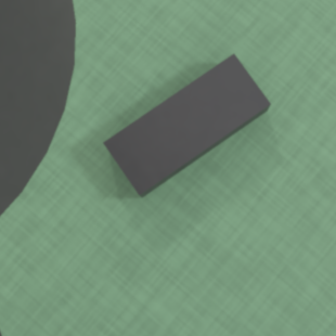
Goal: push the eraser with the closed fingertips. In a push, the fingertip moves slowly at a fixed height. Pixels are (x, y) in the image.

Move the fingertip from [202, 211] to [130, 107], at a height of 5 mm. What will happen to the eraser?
It slides, and turns clockwise by about 55° (seen from above).
